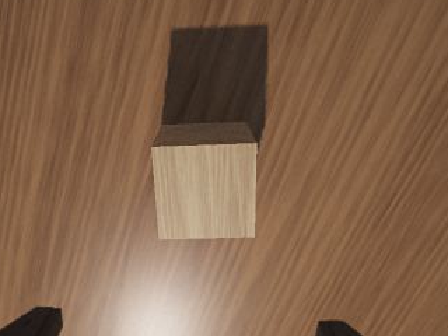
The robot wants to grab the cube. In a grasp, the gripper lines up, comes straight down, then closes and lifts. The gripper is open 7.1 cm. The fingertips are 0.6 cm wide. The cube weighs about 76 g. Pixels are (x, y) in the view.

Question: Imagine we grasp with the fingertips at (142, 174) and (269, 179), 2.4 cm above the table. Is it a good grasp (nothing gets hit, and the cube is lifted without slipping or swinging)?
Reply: Yes.
